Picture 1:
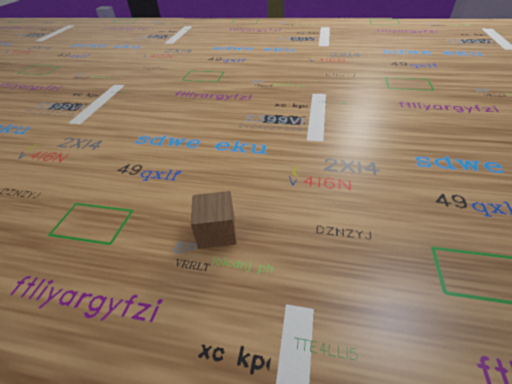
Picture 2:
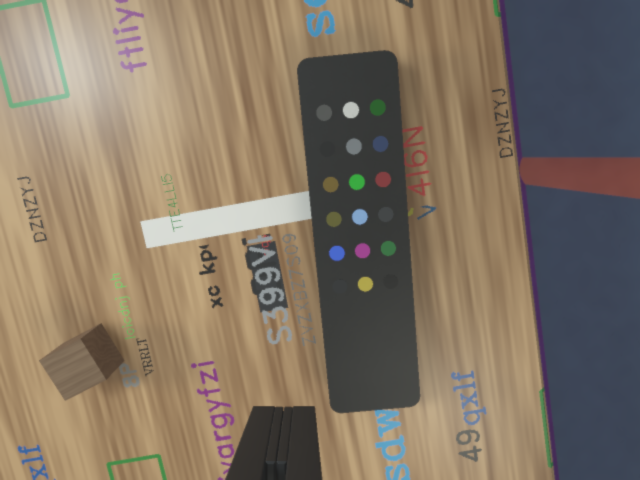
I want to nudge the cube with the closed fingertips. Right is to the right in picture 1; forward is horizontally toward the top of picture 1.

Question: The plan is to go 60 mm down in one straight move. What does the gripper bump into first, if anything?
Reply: Nothing
